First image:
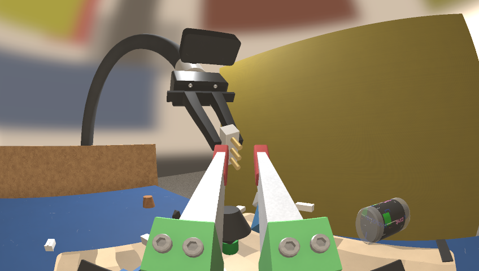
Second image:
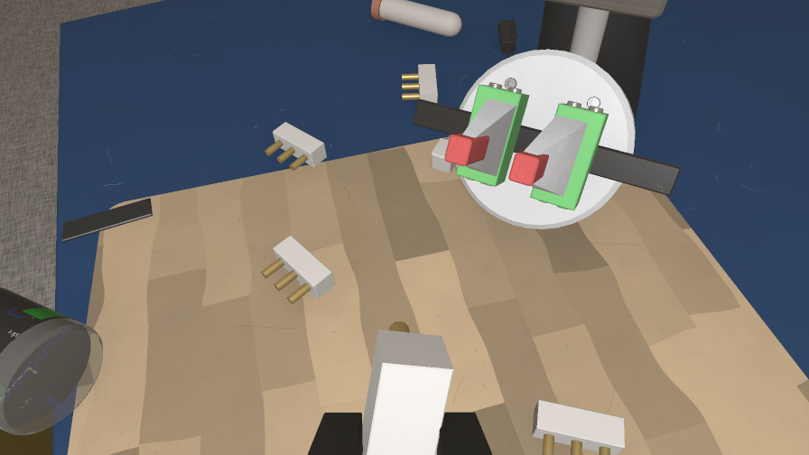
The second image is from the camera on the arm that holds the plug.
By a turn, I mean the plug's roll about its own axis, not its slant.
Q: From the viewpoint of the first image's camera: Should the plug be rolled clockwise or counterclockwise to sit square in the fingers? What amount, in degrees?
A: 9 degrees clockwise
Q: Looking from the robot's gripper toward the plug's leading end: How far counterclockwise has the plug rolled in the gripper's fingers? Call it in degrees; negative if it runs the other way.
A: -9
